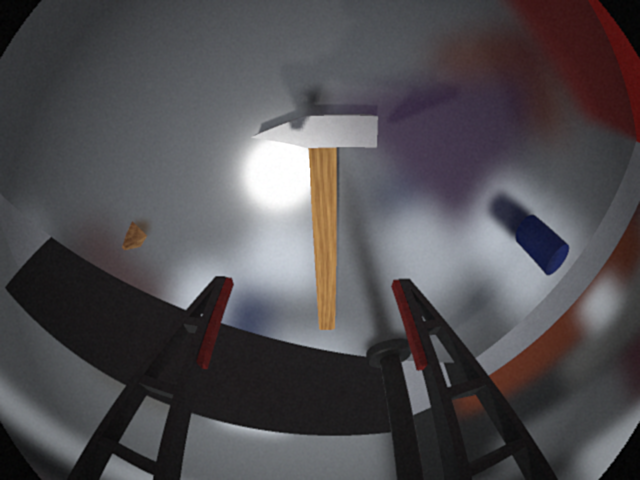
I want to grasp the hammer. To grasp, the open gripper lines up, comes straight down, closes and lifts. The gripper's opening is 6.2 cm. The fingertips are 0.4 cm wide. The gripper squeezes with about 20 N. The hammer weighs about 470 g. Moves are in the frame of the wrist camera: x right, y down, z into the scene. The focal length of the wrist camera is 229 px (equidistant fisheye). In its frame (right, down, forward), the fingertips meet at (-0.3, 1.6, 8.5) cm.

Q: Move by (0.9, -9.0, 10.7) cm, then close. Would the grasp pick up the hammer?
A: Yes.

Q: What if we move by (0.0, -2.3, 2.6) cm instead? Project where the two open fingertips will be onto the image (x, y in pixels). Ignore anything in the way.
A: (252, 226) and (376, 228)

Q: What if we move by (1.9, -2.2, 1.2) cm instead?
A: (285, 225) and (422, 228)

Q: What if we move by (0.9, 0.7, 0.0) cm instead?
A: (256, 299) and (412, 298)

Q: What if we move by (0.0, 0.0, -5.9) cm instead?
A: (114, 335) and (496, 343)

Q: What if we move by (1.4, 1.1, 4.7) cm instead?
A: (285, 285) and (389, 285)

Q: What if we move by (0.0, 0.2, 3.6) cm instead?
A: (257, 272) and (371, 273)

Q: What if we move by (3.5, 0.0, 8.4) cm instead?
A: (322, 261) and (401, 261)

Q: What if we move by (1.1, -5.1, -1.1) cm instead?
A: (254, 139) and (424, 147)
